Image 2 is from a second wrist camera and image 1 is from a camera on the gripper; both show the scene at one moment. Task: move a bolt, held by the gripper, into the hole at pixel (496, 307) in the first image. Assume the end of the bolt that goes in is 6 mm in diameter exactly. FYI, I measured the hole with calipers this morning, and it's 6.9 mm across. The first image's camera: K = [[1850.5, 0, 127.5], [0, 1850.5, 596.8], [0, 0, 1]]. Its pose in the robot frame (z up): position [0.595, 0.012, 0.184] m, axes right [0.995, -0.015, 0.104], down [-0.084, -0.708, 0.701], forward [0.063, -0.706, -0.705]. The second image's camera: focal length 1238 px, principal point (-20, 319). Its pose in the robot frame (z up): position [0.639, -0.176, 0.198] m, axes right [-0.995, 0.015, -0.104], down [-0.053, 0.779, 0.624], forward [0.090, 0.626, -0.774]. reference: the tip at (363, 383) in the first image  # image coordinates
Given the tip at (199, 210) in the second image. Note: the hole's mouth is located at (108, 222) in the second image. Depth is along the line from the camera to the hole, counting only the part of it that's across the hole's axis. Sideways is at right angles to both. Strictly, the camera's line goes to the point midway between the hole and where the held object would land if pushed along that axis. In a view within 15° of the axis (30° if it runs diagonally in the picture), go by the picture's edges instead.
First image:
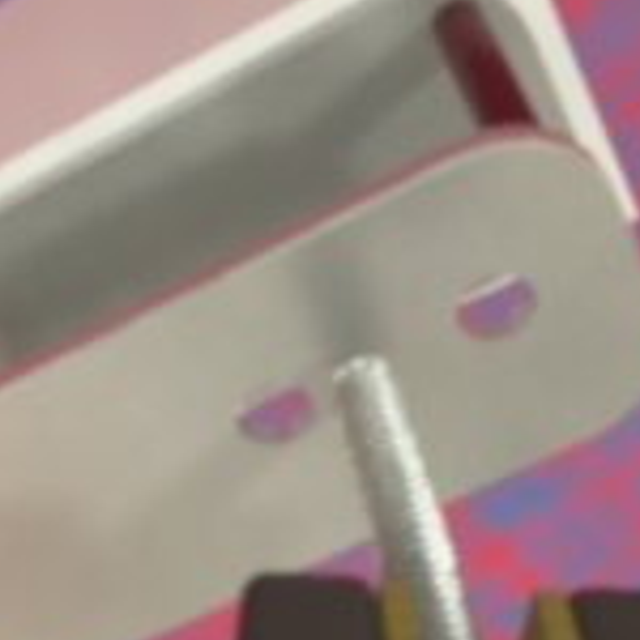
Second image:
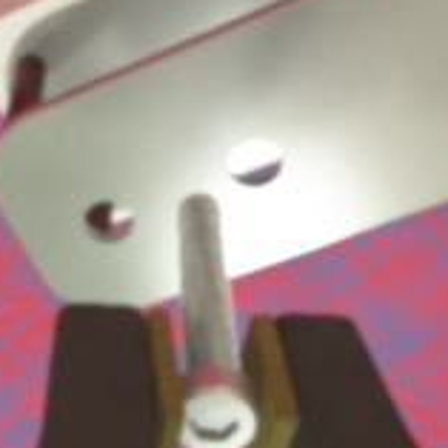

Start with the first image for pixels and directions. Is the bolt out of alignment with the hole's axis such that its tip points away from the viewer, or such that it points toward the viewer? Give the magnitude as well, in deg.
2° toward
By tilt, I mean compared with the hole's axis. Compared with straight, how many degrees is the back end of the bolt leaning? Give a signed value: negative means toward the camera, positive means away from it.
+2°
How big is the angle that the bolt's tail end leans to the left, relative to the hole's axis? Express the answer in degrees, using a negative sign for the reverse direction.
1
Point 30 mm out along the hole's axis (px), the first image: (596, 550)
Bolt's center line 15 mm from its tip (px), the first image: (399, 506)
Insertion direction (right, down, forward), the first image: [-0.10, -0.70, 0.71]
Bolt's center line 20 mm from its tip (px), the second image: (205, 300)
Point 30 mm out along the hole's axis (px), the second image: (102, 368)
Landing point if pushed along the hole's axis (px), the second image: (198, 197)
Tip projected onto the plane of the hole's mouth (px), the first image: (356, 361)
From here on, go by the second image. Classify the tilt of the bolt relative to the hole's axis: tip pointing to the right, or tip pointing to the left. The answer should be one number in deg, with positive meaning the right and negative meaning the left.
0
